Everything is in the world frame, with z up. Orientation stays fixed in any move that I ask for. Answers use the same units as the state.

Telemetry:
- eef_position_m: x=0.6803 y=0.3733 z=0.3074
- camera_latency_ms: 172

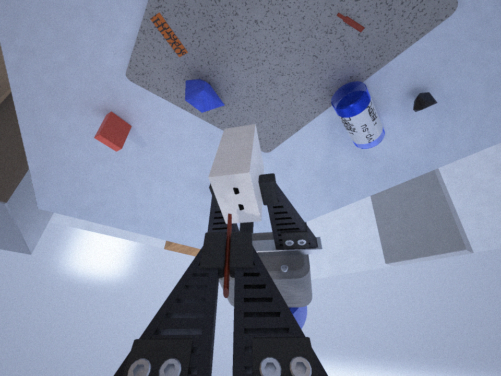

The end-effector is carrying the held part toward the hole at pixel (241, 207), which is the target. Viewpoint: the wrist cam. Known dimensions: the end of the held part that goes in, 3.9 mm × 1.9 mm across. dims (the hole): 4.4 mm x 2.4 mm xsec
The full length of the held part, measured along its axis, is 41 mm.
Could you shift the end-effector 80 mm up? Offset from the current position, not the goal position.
x=0.0000 y=0.0000 z=0.0800
